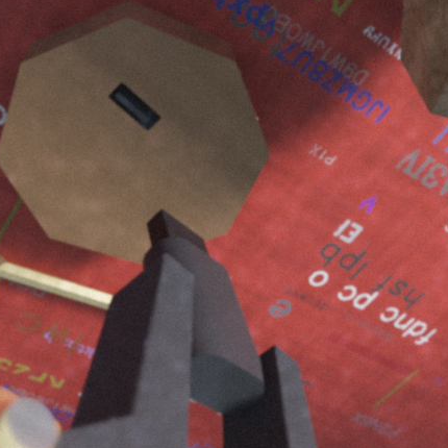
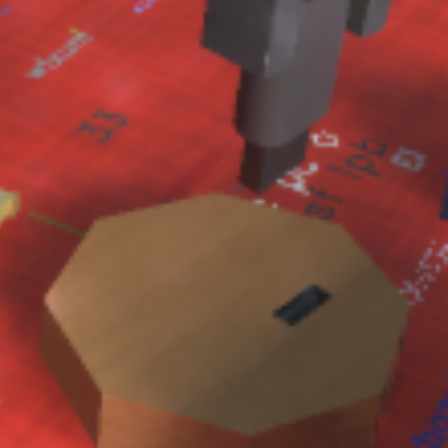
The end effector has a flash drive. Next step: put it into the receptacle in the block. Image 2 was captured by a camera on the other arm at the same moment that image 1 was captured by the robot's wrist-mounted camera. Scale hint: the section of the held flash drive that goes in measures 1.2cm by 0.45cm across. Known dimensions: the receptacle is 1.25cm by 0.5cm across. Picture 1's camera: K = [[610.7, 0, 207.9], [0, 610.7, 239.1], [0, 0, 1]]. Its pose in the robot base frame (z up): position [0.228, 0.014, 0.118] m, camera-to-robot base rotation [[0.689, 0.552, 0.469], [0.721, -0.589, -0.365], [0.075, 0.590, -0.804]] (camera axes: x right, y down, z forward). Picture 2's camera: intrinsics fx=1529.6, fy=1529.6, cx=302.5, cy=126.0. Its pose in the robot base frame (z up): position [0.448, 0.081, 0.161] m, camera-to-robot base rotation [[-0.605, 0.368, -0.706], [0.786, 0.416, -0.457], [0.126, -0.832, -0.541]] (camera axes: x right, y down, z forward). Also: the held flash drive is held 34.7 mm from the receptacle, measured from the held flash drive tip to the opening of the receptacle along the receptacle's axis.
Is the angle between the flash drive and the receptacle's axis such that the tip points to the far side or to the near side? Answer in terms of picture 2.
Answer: far side
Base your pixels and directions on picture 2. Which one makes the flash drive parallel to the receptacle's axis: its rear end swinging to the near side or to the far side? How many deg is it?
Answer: 7 degrees to the far side
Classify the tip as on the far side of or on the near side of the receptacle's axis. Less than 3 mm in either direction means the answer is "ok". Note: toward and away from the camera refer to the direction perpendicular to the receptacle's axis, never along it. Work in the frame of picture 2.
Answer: near side
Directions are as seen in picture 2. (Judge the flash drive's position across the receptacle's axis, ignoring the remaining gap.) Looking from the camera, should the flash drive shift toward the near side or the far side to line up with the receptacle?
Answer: Far side
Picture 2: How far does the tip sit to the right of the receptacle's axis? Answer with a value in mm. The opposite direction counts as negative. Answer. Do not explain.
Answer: -8.7
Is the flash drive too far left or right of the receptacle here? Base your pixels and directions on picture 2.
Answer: left
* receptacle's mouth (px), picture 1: (135, 107)
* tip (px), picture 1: (175, 231)
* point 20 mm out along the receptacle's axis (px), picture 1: (132, 148)
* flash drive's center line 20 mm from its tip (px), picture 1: (194, 298)
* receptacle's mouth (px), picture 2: (303, 304)
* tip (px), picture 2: (271, 172)
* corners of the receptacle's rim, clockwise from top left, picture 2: (270, 314), (312, 283), (334, 295), (292, 327)
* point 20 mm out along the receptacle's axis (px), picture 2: (317, 216)
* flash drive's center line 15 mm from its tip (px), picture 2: (283, 101)
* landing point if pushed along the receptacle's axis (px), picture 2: (248, 334)
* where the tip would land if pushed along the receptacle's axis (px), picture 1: (171, 148)
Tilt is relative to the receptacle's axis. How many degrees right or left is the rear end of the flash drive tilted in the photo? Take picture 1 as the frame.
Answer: 8° right.
